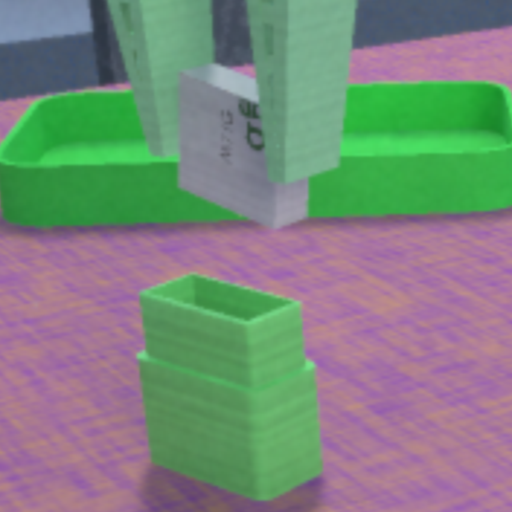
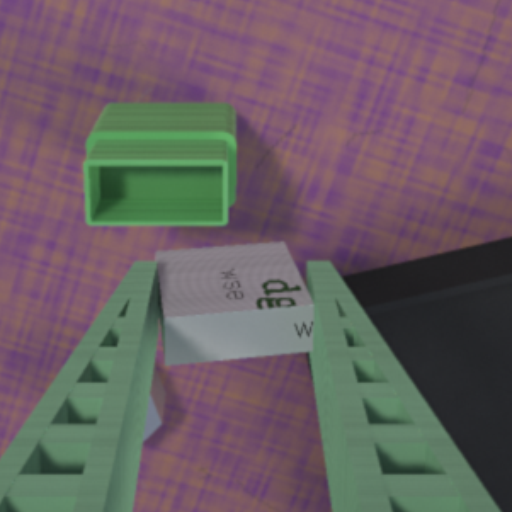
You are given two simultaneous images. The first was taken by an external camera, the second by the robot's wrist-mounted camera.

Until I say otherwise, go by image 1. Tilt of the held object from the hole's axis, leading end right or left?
Left

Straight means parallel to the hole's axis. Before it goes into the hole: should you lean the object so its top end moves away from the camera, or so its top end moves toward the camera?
away

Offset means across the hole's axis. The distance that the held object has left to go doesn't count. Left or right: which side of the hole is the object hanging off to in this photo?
right

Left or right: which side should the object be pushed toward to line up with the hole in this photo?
left

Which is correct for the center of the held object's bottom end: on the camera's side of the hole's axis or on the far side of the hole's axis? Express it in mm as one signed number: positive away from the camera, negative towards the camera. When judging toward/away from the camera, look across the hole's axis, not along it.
-15

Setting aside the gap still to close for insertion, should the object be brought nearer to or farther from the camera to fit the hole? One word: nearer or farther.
farther
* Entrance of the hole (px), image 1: (218, 297)
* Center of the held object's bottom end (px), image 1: (242, 202)
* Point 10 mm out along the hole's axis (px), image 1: (214, 252)
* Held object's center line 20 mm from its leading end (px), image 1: (244, 105)
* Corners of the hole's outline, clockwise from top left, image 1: (144, 292), (192, 274), (294, 302), (247, 321)
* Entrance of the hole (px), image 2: (156, 194)
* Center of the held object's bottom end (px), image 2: (220, 267)
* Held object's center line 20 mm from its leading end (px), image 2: (236, 322)
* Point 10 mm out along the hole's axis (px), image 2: (151, 212)
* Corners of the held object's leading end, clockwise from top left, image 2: (155, 251), (284, 241), (283, 282), (156, 293)
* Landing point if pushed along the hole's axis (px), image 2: (222, 214)
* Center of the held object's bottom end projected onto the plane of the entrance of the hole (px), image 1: (253, 318)
